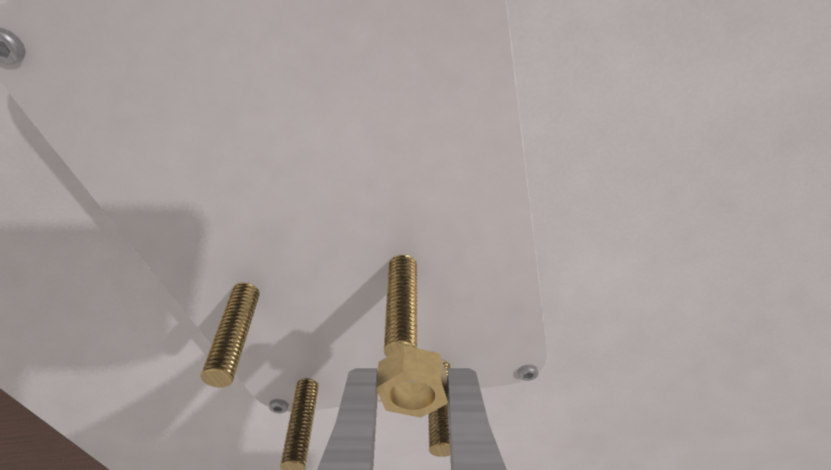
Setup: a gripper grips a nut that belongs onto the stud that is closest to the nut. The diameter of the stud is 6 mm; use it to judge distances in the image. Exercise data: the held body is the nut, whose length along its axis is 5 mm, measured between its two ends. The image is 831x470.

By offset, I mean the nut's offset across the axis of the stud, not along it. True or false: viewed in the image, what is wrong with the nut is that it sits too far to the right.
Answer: True
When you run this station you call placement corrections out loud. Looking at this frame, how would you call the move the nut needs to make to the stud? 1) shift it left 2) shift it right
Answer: 1
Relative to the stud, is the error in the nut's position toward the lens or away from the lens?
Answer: Toward the lens
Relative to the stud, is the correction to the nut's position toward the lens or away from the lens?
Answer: Away from the lens
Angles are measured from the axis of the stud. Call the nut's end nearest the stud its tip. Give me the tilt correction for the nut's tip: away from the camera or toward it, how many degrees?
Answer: Toward the camera, 5°
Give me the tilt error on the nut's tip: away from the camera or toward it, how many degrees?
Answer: Away from the camera, 5°
